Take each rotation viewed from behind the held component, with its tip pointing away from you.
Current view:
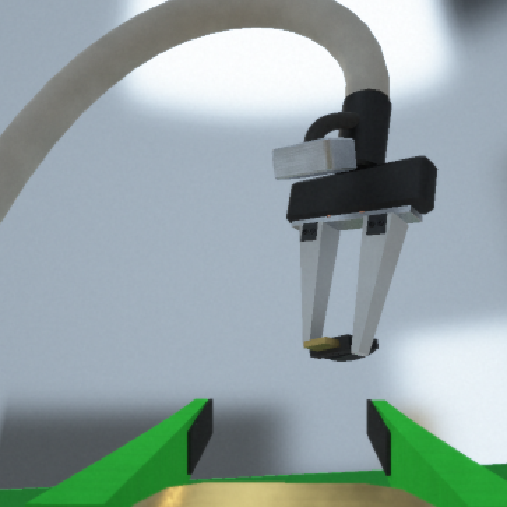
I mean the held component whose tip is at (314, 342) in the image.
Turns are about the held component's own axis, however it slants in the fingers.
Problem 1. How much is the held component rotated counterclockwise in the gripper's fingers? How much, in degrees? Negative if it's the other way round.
-15

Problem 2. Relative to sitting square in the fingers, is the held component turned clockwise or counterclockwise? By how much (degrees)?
Clockwise, 15°
